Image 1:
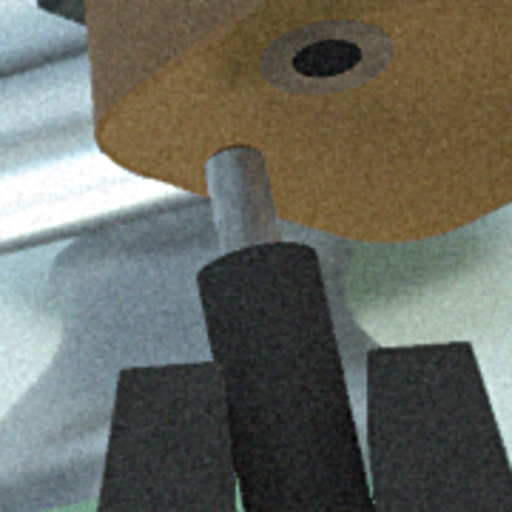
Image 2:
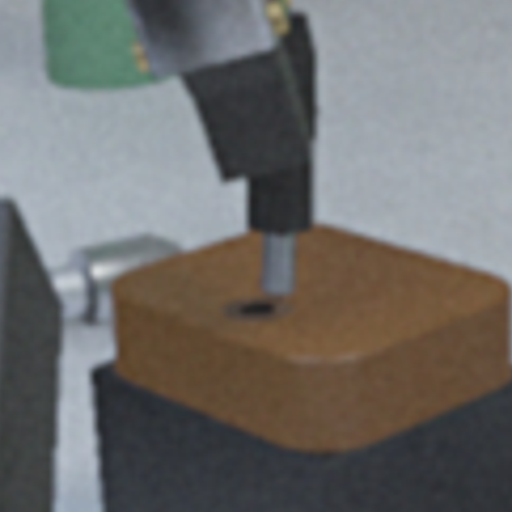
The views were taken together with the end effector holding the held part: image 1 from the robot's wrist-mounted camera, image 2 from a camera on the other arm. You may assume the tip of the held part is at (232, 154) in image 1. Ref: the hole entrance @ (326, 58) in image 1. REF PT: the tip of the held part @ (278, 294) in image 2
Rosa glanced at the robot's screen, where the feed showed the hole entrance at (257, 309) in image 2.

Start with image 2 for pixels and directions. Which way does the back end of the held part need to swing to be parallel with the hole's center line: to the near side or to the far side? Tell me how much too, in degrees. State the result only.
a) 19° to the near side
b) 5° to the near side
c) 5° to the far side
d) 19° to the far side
b
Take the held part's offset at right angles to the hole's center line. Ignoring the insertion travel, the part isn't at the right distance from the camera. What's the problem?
It's too close to the camera.
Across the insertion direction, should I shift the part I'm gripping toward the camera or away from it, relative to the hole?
I should shift it away from the camera.
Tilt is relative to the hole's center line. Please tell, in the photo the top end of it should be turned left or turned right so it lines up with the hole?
left
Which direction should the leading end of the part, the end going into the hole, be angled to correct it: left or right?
right
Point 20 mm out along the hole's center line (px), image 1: (353, 269)
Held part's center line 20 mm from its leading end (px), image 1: (277, 363)
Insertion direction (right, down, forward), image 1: [-0.09, -0.96, 0.27]
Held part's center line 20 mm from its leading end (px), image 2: (280, 171)
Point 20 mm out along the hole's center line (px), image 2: (252, 193)
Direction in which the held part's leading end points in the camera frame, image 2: [-0.03, 0.97, 0.25]
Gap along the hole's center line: 6 mm
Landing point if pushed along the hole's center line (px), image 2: (279, 329)
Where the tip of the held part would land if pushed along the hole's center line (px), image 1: (226, 95)
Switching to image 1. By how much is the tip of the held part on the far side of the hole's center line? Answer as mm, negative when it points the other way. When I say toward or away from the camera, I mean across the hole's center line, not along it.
4
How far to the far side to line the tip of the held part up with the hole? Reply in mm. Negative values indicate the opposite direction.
-4
